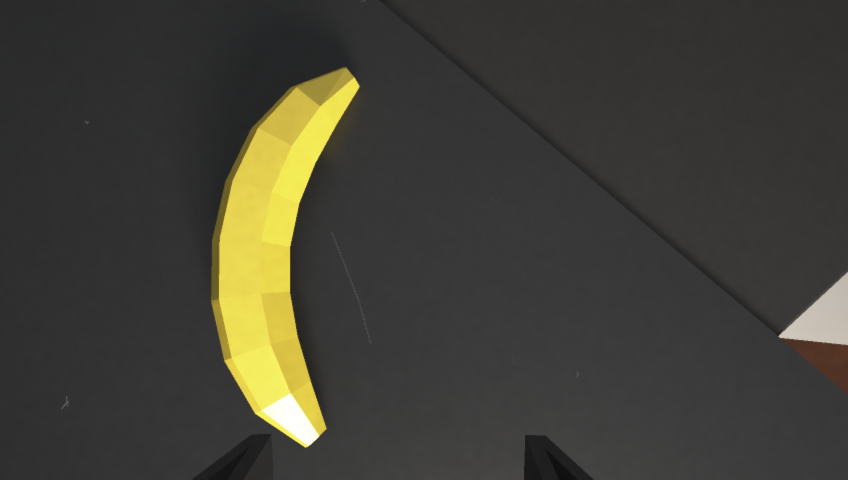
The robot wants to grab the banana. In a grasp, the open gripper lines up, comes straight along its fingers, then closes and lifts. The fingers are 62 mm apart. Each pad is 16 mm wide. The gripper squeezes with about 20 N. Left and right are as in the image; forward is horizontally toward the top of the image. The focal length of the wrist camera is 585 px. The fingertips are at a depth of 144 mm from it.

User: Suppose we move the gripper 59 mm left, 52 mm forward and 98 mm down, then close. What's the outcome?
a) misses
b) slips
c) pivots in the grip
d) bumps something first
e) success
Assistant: e
